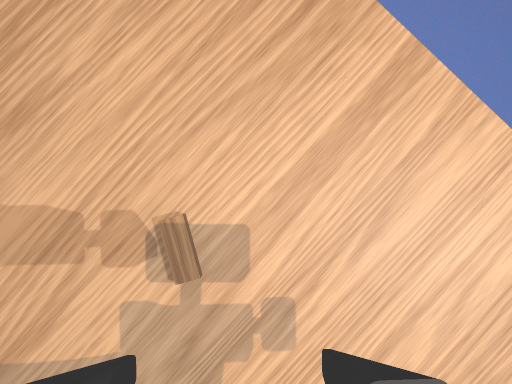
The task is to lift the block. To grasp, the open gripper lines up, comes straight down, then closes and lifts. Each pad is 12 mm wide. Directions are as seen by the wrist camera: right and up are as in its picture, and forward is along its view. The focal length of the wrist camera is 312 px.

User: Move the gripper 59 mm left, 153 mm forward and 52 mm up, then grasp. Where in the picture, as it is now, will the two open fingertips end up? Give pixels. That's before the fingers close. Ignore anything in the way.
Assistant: [135, 219] and [224, 217]

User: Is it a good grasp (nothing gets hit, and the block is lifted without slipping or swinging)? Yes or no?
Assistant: Yes

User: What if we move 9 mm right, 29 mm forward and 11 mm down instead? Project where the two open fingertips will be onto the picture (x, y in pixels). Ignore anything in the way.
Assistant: [174, 358] and [328, 353]

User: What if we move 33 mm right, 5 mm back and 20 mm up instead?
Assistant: [209, 326] and [400, 321]

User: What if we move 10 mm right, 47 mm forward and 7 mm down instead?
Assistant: [183, 334] and [321, 330]

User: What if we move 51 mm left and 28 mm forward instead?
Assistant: [59, 337] and [214, 333]

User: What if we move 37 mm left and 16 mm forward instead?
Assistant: [73, 349] and [240, 344]

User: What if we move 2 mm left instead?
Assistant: [131, 366] and [317, 361]
